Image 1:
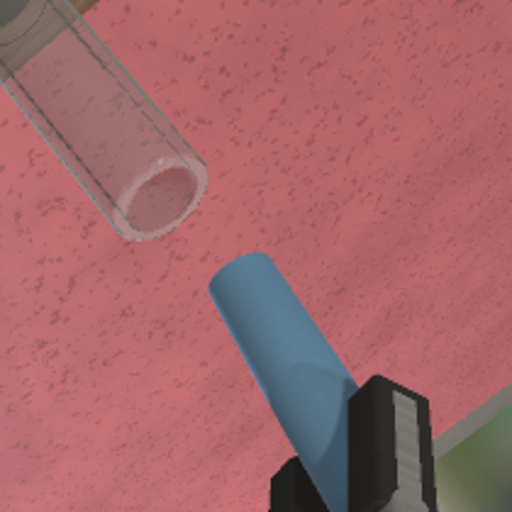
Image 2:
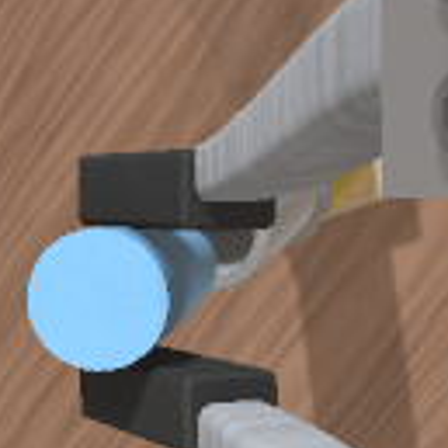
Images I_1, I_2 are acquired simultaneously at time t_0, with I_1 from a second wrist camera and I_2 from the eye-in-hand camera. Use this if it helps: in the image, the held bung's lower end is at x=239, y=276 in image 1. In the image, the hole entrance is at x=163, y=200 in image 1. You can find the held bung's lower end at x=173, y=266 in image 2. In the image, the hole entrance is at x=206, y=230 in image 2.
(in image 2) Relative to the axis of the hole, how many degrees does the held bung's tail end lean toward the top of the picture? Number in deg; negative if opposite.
6

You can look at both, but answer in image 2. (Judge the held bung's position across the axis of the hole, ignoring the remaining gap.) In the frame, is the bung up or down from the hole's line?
It's down from the line in the frame.

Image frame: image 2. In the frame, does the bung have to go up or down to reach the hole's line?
It has to go up in the frame.

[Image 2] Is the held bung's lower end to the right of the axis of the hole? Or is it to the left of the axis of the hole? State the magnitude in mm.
Left, 0.2 mm
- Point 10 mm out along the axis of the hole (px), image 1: x=202, y=247
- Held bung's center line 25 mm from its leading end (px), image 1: x=327, y=420
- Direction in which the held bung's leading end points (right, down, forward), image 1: [-0.50, -0.83, 0.23]
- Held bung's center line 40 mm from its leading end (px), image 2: x=106, y=295
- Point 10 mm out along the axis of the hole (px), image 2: x=190, y=242
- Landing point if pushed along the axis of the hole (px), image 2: x=204, y=244
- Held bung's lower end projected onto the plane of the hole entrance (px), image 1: x=169, y=190
